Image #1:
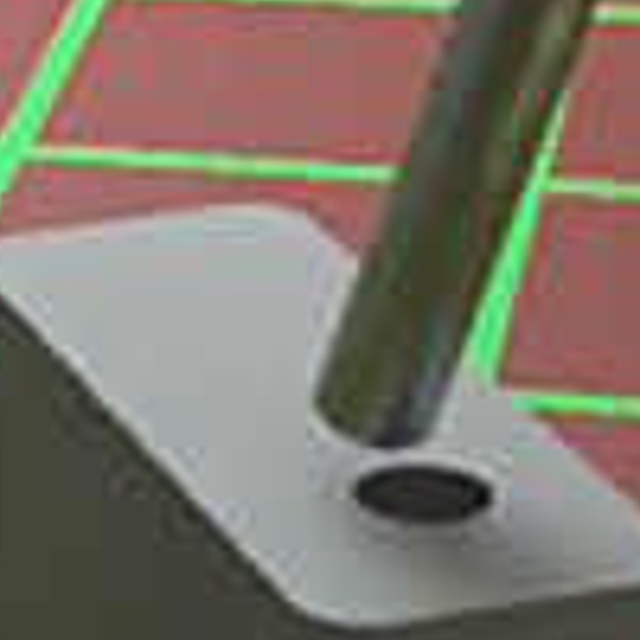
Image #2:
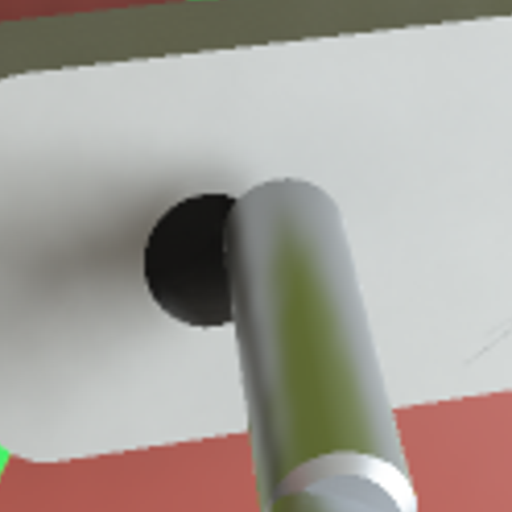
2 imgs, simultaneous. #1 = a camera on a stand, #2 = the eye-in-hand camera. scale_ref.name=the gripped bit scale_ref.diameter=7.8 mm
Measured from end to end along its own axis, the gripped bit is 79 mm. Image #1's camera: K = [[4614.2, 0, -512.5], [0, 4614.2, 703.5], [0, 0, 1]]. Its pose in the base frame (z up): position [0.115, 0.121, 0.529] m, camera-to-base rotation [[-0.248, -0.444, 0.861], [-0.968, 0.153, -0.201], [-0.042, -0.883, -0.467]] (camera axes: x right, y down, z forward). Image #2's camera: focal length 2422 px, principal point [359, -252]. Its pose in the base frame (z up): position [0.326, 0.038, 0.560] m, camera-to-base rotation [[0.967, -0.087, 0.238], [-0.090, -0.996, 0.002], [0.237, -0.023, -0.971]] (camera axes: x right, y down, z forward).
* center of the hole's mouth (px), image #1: [422, 493]
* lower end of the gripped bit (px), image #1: [367, 424]
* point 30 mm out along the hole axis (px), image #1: [449, 30]
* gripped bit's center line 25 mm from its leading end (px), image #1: [504, 63]
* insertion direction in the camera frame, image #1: [0.04, 0.88, 0.47]
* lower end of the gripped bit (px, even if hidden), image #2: [282, 230]
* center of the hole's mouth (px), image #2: [209, 260]
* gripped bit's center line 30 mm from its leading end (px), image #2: [330, 472]
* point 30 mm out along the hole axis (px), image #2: [310, 364]
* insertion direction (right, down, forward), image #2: [-0.24, 0.02, 0.97]
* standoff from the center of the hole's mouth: 3.1 mm
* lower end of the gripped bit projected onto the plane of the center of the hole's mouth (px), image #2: [273, 222]
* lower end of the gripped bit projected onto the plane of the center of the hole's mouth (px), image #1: [365, 469]
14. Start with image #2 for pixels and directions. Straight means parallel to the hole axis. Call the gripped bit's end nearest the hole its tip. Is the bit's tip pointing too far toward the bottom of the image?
No
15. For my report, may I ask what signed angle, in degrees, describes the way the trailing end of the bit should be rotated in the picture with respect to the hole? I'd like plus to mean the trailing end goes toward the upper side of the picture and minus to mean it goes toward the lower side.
+14°
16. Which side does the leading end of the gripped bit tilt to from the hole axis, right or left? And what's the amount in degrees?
right, 7 degrees
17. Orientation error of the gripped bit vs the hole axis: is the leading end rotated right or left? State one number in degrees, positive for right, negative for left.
+7
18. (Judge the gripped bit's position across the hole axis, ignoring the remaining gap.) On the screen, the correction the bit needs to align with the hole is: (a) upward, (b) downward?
(b) downward
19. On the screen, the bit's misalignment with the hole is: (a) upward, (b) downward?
(a) upward
